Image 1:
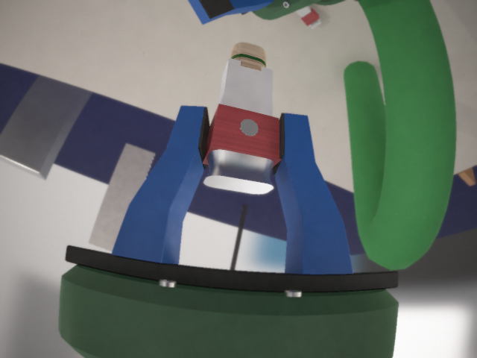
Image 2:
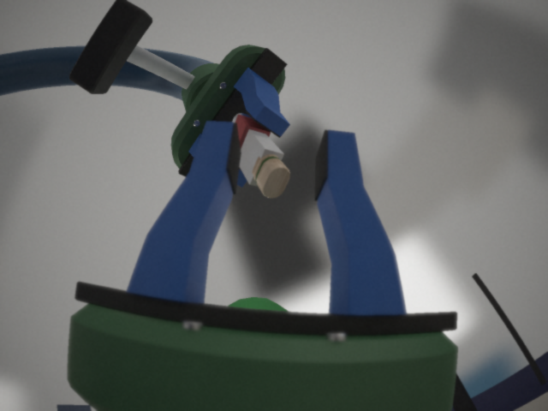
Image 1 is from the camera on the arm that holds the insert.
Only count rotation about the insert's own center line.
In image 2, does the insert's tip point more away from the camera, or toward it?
toward
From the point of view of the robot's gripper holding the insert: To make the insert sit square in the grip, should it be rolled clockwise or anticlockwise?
anticlockwise
